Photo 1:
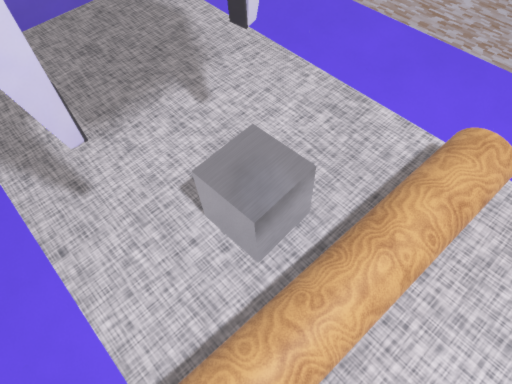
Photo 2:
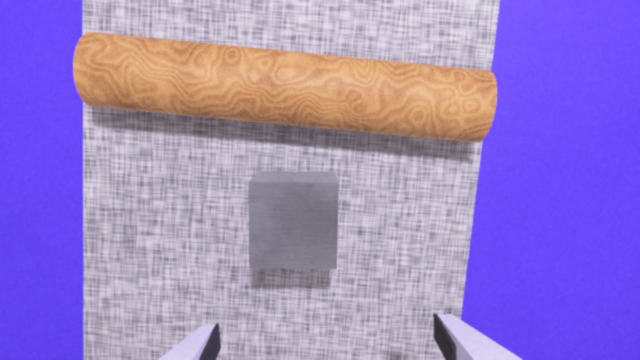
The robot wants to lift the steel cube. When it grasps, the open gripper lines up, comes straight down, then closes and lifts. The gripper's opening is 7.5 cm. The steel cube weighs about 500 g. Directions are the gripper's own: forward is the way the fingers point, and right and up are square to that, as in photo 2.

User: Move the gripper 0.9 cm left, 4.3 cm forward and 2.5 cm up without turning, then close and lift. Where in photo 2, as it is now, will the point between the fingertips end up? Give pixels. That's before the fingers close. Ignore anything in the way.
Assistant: [300, 232]

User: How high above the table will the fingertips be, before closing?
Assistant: 4.4 cm

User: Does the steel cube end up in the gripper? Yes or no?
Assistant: No
